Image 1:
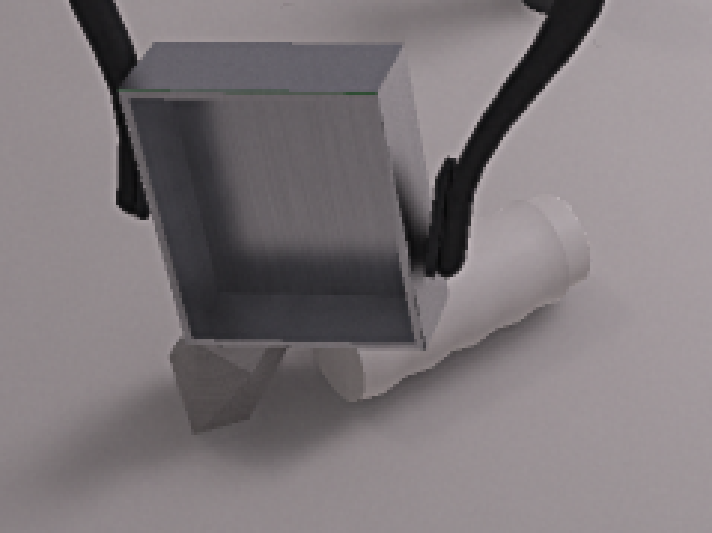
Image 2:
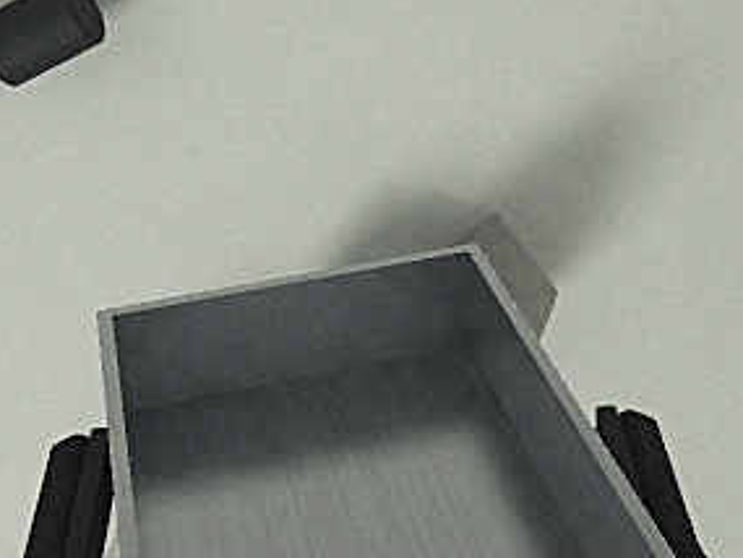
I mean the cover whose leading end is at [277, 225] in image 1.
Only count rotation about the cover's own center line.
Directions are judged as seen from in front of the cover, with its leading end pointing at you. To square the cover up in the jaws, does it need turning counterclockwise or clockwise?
Clockwise
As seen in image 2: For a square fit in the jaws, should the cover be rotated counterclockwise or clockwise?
Clockwise
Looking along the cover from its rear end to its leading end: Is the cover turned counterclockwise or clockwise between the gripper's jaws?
Clockwise
